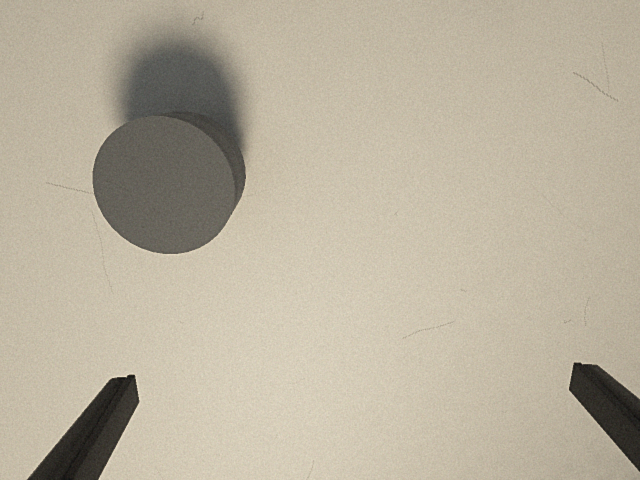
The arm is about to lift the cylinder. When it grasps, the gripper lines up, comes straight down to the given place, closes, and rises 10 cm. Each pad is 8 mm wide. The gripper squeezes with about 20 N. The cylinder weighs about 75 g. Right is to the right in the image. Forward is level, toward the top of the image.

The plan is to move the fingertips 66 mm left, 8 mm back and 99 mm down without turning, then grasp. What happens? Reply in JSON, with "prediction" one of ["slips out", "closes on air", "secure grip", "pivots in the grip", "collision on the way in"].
{"prediction": "closes on air"}
